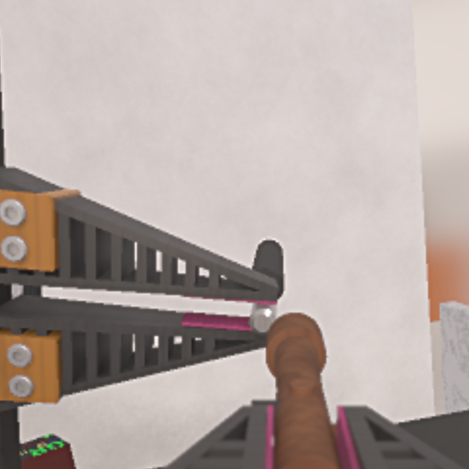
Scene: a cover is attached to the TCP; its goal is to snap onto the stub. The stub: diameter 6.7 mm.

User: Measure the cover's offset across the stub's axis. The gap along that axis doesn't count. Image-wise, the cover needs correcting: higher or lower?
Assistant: Higher

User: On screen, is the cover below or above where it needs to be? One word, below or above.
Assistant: below

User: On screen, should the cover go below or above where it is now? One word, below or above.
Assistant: above

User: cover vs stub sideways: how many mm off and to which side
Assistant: 7.6 mm, right

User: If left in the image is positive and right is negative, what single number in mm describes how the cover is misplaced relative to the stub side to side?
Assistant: -7.6 mm
